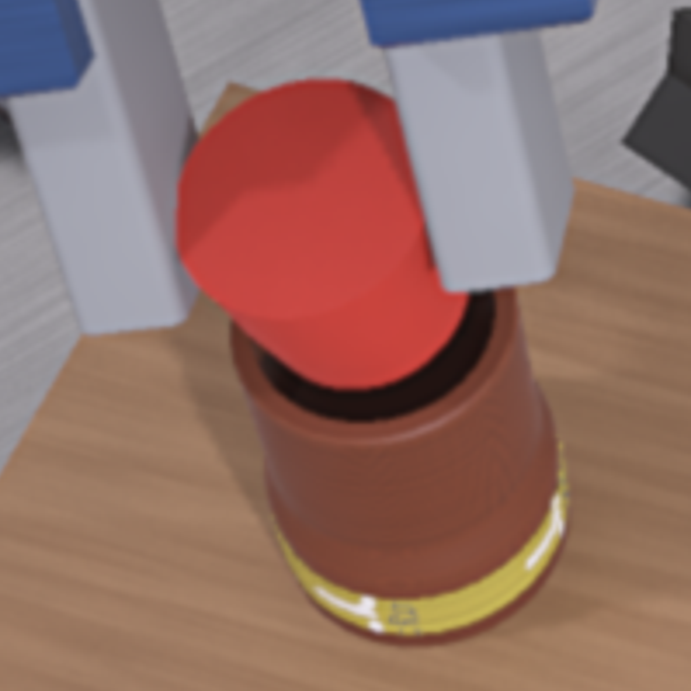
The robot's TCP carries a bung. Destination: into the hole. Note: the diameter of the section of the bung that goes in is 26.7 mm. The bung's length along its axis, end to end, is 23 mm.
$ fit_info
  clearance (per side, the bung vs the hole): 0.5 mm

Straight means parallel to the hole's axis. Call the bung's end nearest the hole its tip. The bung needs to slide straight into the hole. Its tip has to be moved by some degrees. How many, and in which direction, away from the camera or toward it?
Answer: 5.3 degrees, toward the camera.

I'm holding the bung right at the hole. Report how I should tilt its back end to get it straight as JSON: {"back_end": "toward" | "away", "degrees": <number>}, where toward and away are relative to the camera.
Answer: {"back_end": "away", "degrees": 5.3}

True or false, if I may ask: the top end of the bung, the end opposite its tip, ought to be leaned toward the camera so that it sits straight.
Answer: False

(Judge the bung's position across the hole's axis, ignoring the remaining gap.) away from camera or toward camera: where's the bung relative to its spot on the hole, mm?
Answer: away from camera, 1.5 mm

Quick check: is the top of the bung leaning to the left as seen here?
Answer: Yes.
